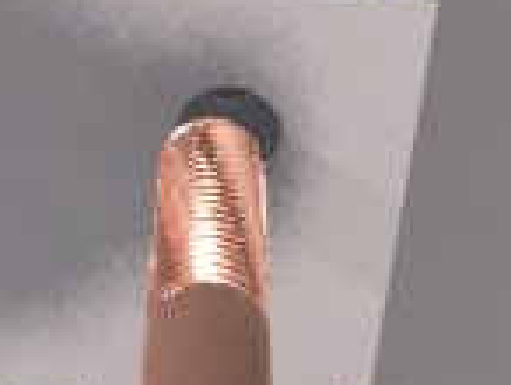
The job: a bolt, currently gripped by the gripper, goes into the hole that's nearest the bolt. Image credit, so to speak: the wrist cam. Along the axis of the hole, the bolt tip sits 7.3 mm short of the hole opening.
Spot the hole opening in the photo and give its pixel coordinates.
[229, 137]

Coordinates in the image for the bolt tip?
[211, 163]

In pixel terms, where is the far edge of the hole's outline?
[228, 186]

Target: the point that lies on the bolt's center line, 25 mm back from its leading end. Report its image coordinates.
[210, 222]

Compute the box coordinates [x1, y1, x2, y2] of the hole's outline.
[175, 86, 283, 186]

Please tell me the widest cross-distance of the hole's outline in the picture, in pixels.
108

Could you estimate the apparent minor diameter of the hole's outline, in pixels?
100

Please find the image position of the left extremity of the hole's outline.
[175, 135]

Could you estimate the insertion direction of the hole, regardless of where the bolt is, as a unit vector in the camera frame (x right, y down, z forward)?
[-0.06, -0.54, 0.84]

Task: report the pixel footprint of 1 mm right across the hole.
5.1

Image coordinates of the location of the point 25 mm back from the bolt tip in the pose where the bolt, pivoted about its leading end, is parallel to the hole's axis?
[210, 222]

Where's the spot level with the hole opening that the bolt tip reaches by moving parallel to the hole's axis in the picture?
[212, 147]

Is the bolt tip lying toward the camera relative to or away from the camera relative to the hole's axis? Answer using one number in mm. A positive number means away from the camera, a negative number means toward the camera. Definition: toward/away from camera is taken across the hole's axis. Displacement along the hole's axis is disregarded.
+2.4

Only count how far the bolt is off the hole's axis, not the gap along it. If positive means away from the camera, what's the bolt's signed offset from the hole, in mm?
+2.4 mm

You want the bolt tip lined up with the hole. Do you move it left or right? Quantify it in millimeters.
3.4 mm right

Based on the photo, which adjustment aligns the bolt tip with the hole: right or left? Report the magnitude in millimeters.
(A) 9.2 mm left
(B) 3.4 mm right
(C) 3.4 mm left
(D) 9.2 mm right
B
